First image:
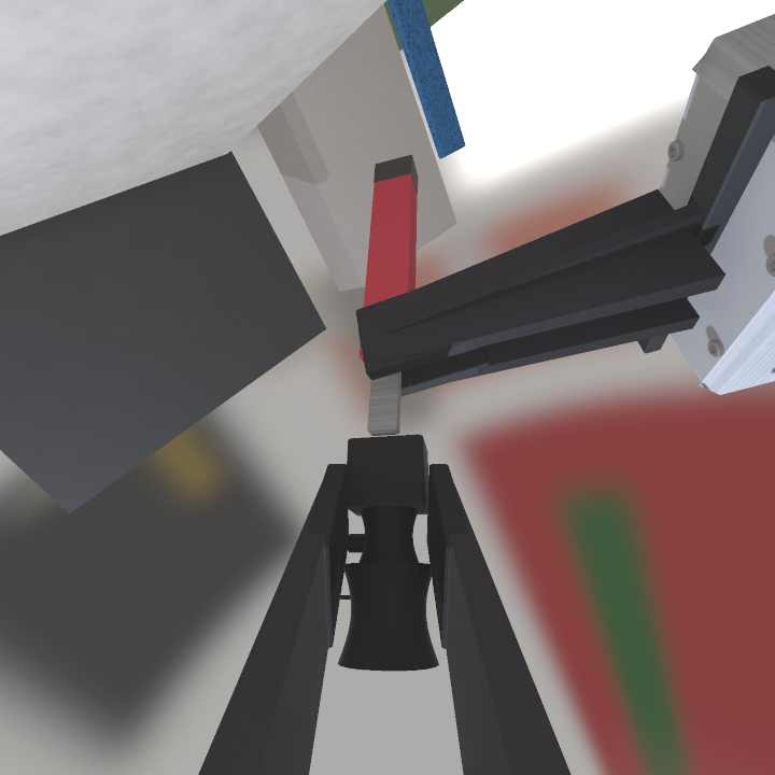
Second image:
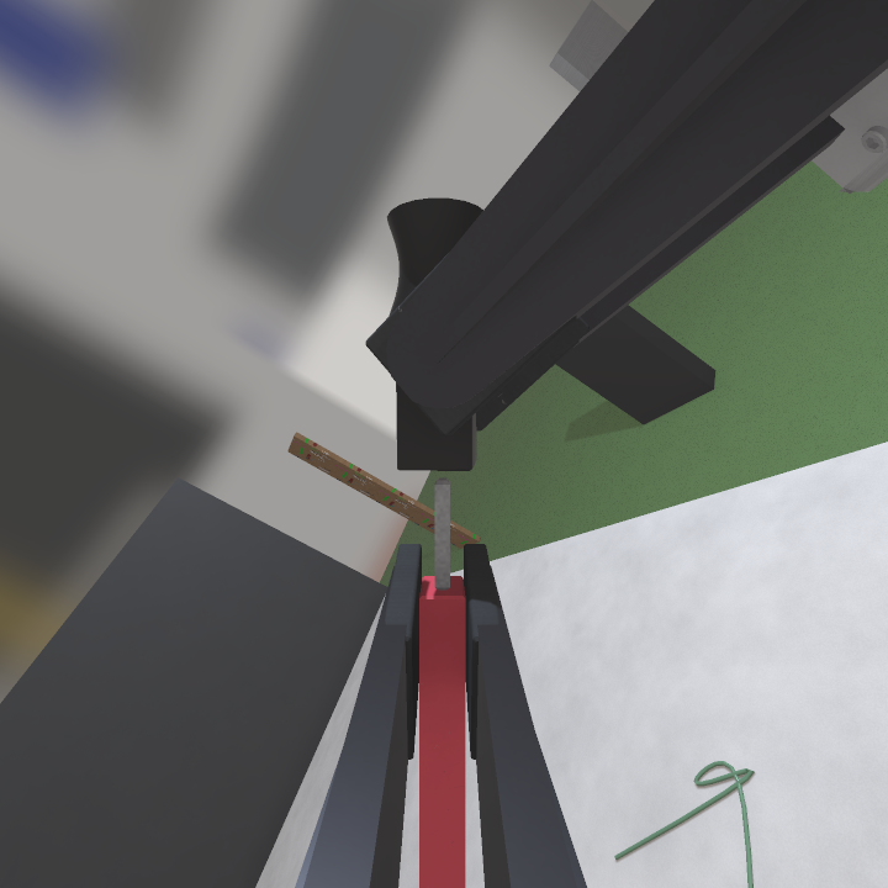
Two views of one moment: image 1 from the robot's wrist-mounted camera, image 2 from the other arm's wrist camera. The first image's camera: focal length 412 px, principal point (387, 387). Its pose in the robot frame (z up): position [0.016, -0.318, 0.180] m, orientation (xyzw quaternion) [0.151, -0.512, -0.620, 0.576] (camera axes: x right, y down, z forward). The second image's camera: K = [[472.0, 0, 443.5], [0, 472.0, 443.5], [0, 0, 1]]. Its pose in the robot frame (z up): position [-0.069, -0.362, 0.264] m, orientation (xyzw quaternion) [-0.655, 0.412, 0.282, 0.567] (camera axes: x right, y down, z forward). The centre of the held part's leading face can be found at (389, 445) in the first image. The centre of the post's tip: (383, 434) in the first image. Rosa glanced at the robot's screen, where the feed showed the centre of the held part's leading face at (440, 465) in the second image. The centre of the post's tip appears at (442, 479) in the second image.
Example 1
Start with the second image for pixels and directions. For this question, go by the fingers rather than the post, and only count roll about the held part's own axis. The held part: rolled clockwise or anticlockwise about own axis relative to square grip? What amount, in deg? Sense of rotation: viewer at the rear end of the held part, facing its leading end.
anticlockwise, 10°
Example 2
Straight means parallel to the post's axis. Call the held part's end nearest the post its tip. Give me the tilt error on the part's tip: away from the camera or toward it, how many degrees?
Away from the camera, 2°
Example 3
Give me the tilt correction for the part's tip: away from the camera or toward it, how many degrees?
Toward the camera, 2°
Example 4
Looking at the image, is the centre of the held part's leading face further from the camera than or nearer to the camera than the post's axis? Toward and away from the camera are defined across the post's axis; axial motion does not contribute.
nearer
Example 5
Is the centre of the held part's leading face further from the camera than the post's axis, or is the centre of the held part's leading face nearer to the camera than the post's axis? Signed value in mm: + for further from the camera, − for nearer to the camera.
-1.7
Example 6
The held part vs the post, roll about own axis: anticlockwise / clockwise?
clockwise
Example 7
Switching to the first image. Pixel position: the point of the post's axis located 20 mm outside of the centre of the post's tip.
(379, 507)
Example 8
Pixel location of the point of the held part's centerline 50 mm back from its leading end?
(388, 659)
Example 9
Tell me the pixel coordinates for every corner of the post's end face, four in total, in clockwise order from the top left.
(370, 434), (394, 432), (395, 434), (372, 436)
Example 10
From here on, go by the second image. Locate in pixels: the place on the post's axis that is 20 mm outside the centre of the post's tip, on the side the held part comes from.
(442, 386)
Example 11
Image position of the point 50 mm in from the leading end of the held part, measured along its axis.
(438, 226)
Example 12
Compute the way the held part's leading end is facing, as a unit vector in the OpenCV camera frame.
[0.01, 1.00, 0.06]
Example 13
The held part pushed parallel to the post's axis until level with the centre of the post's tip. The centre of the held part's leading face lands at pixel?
(440, 479)
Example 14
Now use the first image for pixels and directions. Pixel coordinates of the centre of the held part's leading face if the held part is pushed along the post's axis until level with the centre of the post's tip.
(389, 434)
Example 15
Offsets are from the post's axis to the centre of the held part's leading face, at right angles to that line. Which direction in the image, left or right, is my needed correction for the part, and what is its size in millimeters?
Left, 1.8 mm
